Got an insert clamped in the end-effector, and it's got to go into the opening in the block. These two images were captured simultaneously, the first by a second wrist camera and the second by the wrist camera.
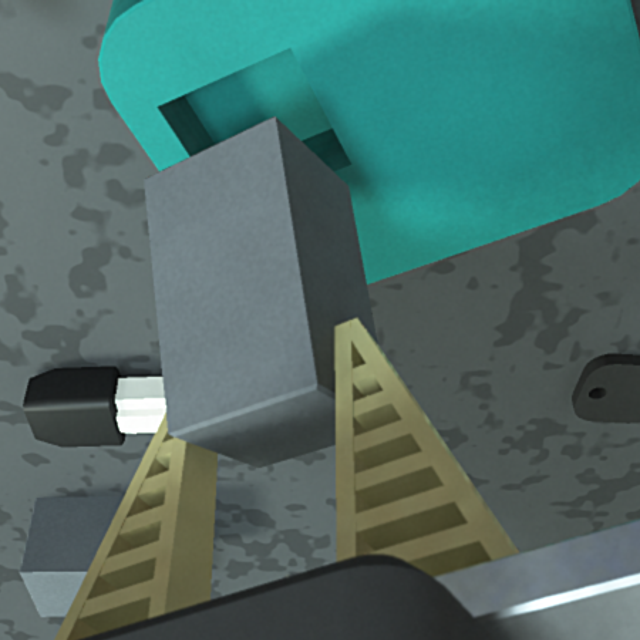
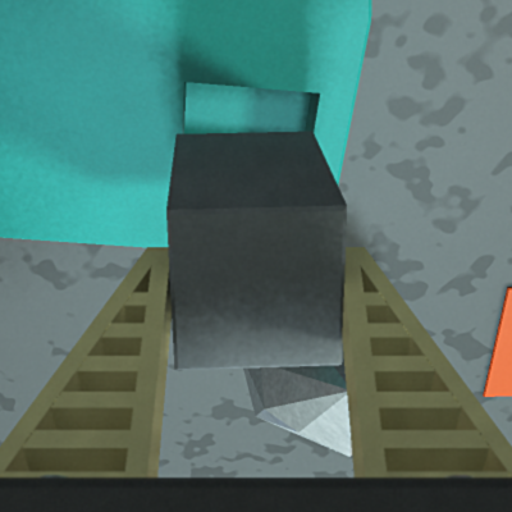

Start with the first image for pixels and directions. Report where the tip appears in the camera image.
[248, 180]
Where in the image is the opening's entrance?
[256, 136]
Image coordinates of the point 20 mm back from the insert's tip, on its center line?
[265, 295]
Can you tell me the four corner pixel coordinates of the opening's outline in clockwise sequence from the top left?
[156, 106], [290, 47], [351, 164], [227, 213]
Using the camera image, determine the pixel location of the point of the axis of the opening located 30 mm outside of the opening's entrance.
[249, 257]
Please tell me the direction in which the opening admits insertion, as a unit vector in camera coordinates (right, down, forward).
[0.02, -0.75, 0.67]
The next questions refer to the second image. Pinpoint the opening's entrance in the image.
[246, 143]
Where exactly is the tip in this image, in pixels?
[245, 197]
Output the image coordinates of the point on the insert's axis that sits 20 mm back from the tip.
[250, 236]
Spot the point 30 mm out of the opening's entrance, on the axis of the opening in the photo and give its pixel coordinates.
[245, 254]
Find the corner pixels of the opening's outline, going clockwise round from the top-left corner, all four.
[184, 82], [320, 93], [302, 199], [179, 190]
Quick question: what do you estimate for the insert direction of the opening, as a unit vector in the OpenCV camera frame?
[0.00, -0.71, 0.71]
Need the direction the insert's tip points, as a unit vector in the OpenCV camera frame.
[-0.05, -0.40, 0.91]
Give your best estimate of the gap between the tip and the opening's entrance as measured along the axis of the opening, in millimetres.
14
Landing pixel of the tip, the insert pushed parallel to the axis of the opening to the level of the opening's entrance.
[246, 150]
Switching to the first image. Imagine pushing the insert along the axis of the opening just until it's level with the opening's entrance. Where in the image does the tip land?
[252, 129]
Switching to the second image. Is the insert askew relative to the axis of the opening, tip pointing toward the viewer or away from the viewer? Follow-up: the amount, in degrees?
21 deg away
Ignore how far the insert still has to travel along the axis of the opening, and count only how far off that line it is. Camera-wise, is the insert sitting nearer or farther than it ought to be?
farther
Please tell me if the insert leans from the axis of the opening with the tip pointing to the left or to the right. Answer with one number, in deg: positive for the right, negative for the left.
-3
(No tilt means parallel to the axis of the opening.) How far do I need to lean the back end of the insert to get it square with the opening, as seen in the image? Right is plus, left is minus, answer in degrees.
-3°
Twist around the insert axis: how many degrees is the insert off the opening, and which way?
5°, counterclockwise
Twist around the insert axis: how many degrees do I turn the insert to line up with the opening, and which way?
5°, clockwise
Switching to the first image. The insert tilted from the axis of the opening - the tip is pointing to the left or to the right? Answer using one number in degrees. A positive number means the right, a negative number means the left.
-10
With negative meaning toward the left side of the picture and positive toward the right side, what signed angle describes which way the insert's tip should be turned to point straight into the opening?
+10°
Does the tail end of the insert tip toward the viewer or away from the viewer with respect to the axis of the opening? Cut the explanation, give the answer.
away
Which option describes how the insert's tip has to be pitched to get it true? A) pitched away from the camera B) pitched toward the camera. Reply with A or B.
A
